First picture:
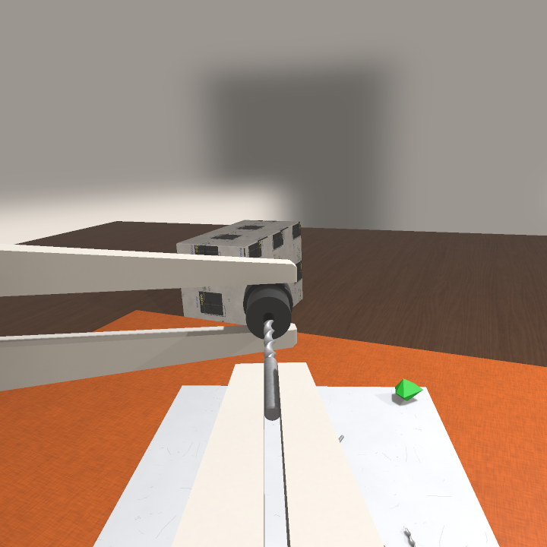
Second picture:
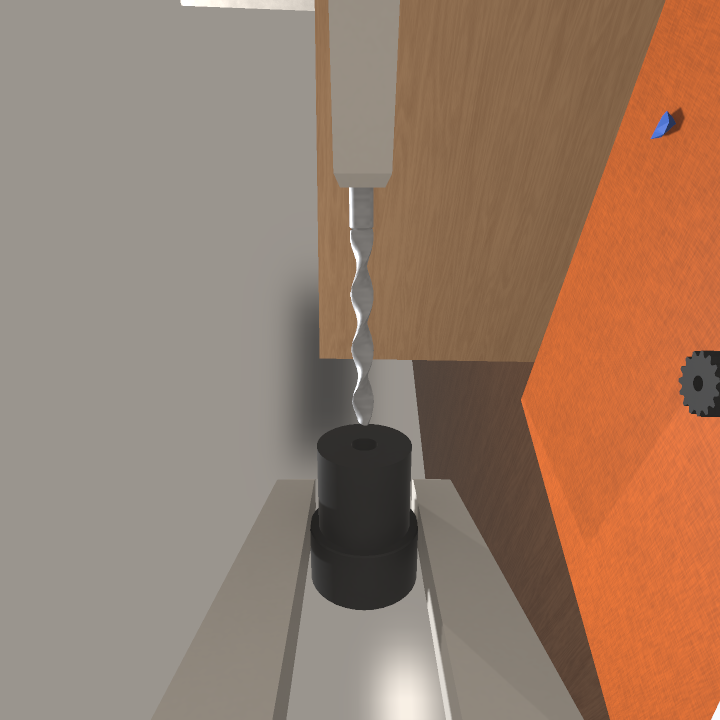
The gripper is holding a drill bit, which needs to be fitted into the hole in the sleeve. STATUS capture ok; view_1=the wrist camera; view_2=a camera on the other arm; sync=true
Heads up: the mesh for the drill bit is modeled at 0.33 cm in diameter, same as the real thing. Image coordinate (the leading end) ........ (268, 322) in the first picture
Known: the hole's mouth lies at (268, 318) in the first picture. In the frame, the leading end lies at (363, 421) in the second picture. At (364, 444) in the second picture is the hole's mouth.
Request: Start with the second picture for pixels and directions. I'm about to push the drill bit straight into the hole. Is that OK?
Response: Yes. It's lined up and straight, so push it straight in.
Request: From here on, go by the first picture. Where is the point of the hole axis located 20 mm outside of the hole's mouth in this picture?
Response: (269, 343)
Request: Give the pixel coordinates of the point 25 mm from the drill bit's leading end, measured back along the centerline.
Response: (270, 355)
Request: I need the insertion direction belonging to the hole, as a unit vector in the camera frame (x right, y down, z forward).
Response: [-0.02, -0.25, 0.97]
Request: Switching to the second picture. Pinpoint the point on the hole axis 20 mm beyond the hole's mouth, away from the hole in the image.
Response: (364, 321)
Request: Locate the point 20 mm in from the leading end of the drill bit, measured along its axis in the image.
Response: (362, 294)
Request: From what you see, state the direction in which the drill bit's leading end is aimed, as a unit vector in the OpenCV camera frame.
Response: [0.01, 0.94, 0.33]
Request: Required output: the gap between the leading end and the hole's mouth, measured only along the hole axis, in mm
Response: 4.0
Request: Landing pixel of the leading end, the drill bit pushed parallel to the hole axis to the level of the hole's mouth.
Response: (363, 444)
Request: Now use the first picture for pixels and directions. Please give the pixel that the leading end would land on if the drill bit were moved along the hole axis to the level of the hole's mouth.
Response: (268, 318)
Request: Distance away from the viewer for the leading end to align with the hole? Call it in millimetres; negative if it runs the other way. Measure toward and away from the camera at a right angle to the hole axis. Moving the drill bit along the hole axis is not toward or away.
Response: 0.2
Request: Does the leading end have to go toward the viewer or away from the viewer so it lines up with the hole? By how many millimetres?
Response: 0.2 mm away
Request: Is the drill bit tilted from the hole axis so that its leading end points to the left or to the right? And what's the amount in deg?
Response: 0°
